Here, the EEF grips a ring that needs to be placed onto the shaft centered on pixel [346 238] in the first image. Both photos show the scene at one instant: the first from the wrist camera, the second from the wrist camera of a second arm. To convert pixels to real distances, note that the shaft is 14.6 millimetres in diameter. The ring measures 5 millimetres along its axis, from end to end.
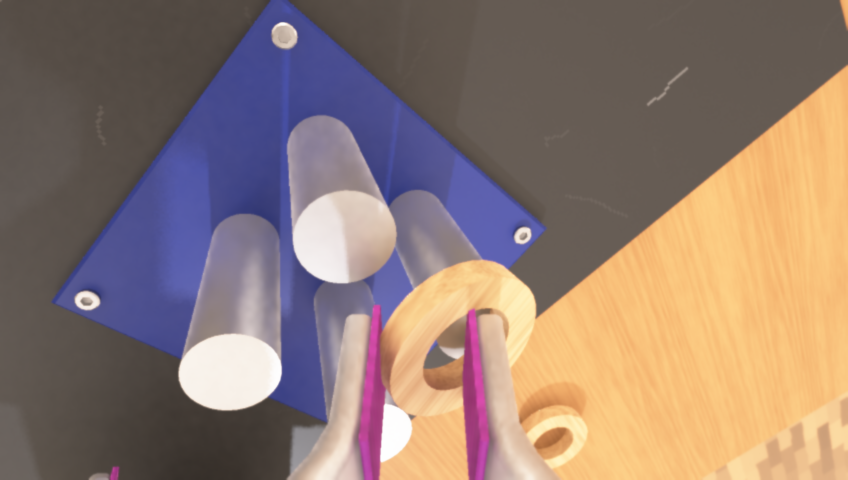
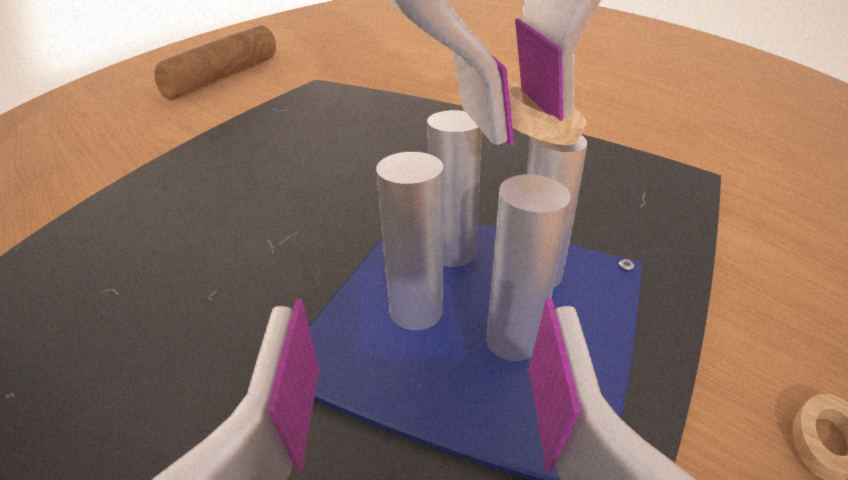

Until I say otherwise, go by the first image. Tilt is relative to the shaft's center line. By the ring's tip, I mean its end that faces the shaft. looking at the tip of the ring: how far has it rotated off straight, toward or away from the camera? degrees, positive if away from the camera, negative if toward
-12°
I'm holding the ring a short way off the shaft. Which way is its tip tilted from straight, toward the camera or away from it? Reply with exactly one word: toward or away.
toward
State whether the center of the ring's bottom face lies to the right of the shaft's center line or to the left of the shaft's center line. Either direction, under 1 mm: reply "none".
right
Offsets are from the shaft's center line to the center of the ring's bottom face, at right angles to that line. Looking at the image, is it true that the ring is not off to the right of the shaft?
No
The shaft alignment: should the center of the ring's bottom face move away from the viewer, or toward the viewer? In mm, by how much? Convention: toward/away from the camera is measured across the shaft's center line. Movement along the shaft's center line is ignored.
toward, 19 mm
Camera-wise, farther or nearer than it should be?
Farther
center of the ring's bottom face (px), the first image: [449, 330]
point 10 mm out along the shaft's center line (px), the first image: [355, 273]
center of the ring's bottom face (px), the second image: [531, 117]
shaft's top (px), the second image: [454, 120]
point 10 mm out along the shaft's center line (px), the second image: [455, 85]
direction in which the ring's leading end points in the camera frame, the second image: [-0.28, 0.75, 0.60]
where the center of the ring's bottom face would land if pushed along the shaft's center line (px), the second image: [529, 135]
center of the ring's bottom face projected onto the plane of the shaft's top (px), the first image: [440, 312]
